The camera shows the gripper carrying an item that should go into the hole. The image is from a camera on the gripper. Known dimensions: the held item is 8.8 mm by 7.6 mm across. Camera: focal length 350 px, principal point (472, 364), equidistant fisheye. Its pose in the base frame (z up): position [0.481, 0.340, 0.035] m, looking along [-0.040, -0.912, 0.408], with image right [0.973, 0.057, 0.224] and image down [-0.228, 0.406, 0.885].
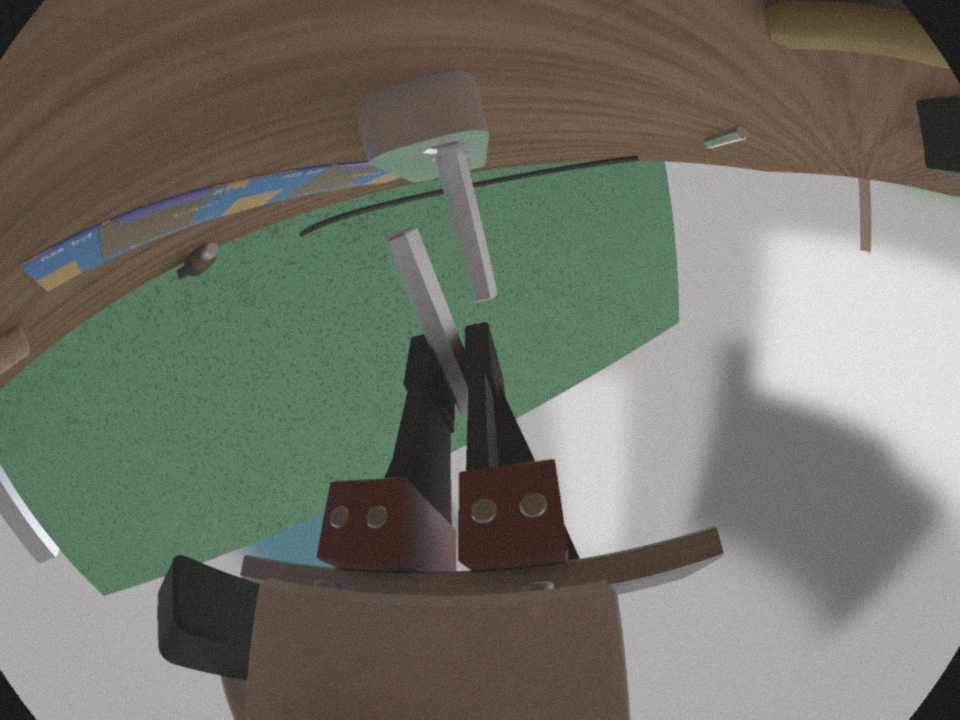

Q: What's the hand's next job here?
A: Swing the item's rear end 6° left and 6° towards the camera, pivoting on its tip. Twist it 3° clockwise, as seen from its rear end. Move the item 16 mm right and 7 mm away from the camera. Then guide it straight in.
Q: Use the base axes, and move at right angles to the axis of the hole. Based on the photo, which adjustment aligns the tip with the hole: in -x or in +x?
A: +x
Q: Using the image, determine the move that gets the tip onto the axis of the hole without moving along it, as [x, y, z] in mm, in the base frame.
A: [15.5, -7.9, 0.0]
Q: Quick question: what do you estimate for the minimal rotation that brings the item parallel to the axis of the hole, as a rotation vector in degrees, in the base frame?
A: [-6, -6, 0]
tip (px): (399, 232)
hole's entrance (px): (445, 147)
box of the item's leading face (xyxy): [386, 227, 413, 238]
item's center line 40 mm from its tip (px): (455, 368)
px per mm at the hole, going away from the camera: 0.8
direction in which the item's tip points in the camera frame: [-0.31, -0.81, -0.50]
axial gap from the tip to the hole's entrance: 19 mm
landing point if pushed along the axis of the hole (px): (380, 158)
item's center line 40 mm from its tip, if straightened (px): (441, 379)
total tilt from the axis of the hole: 9°
